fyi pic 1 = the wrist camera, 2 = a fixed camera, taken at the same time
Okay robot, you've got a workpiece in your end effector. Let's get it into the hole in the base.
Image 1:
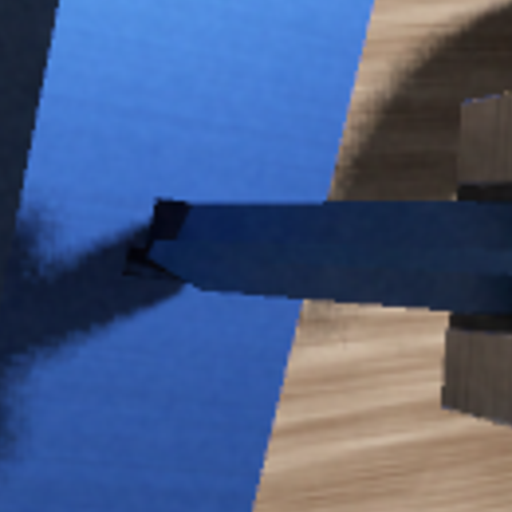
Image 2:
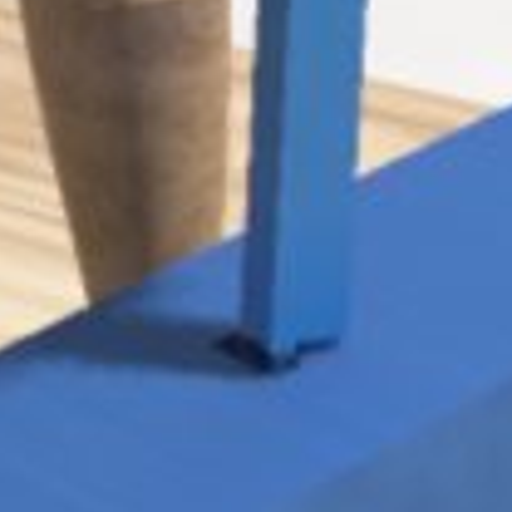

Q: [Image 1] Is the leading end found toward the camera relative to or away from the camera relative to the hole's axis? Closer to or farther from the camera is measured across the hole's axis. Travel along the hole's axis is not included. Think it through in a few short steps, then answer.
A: Image 1: leading end at x=188, y=242, hole at x=166, y=239
Image 2: leading end at x=297, y=335, hole at x=280, y=342
Let g be the gap along the axis, d the offset away from image 1's camera, and s the offset downward in image 1
s ≈ -0.6 mm
In image 1 it looks 2.5 mm out along the axis: 0.52 g + 0.85 d = 2.5
In image 2 it looks 0.5 mm out along the axis: 0.88 g - 0.42 d - 0.24 s = 0.5
Solving: g = 1.4 mm, d = 2.1 mm
Final answer: Away
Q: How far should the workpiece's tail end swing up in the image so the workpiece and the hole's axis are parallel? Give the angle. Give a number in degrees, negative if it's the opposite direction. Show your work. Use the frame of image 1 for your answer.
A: Leading end at x=188, y=242
30 mm back along its center line: x=360, y=248
If it were straight, that would be at x=350, y=300
The difference has a component of 52.3 px up in the image
At about 10.71 px/mm, that's 52.3 / 10.71 = 4.9 mm
Its tail end leans asin(4.9 / 30) = 9° that way, so its leading end points down in the image
Final answer: -9
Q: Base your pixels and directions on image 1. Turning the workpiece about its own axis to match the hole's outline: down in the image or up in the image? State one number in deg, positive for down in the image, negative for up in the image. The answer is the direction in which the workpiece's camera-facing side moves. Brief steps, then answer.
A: Across its leading end, its midline runs from x=173, y=274 to x=204, y=211
Matched to the hole, that would run from x=184, y=278 to x=193, y=207
So it's rolled about 22° up in the image
Final answer: +22
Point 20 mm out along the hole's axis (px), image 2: x=263, y=138
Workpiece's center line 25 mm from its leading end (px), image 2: x=312, y=64
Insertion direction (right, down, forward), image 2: [0.06, 0.91, 0.41]
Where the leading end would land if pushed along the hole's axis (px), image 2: x=298, y=349
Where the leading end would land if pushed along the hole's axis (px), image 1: x=182, y=240
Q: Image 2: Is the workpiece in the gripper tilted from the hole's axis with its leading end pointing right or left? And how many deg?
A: Left, 7°
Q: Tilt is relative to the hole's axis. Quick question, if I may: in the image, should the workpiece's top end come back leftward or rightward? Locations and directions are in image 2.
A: It should come back 7° leftward.
